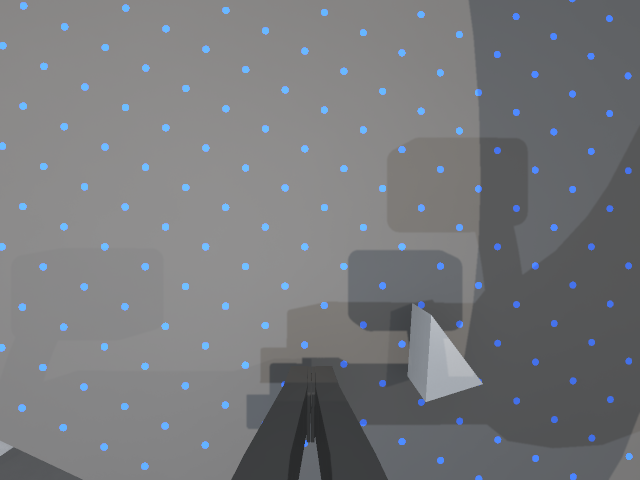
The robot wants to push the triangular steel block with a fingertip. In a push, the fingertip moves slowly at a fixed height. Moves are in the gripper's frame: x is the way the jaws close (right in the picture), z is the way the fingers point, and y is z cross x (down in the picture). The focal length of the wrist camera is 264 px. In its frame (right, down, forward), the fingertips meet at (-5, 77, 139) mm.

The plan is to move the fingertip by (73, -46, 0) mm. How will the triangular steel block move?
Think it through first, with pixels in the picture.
The push goes from (311, 386) to (449, 300).
In the picture, it goes mostly right.
The center of mass is at (435, 355). Projected to the push's height, it's at (440, 361).
The push's line passes above the center of mass.
Pushing right, above the center of mass, turns it clockwise.
Answer: It slides, and turns clockwise by about 45° (seen from above).

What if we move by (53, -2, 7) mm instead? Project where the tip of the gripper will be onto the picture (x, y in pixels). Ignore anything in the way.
(406, 376)

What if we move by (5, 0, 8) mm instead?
(320, 378)

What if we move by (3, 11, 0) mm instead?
(316, 408)
